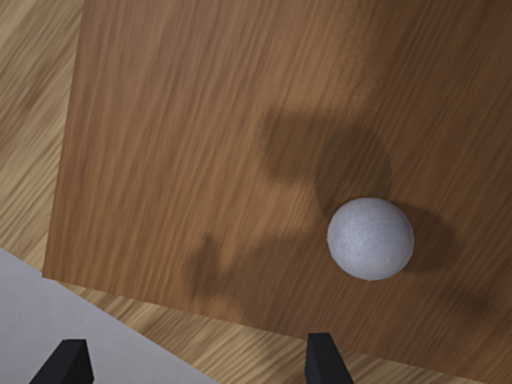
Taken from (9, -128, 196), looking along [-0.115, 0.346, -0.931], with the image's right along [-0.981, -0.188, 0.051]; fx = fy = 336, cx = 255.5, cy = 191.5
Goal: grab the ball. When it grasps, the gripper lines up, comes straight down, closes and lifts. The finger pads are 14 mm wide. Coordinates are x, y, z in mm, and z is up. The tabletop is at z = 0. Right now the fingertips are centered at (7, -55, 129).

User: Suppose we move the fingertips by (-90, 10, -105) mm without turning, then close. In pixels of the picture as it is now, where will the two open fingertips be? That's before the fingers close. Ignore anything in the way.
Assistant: (320, 239) and (413, 238)

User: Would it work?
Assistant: Yes.

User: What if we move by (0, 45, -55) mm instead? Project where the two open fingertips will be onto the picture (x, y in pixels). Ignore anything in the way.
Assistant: (137, 333) and (260, 330)
